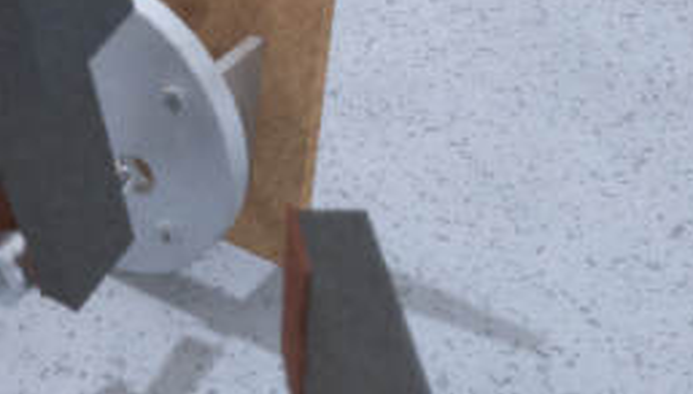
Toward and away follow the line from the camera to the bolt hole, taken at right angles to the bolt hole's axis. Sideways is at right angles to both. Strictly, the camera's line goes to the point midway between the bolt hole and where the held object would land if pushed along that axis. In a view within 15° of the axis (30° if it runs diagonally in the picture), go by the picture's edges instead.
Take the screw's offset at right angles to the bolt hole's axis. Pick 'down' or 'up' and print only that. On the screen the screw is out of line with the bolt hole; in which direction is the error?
up
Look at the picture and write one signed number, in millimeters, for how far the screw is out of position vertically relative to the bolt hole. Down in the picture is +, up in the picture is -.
-2 mm
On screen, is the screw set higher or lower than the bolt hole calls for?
higher
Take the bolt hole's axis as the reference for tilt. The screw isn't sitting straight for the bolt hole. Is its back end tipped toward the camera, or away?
Toward
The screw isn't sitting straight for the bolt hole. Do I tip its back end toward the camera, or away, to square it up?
Away
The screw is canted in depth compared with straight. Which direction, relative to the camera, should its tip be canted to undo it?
Toward the camera
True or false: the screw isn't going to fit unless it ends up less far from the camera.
False
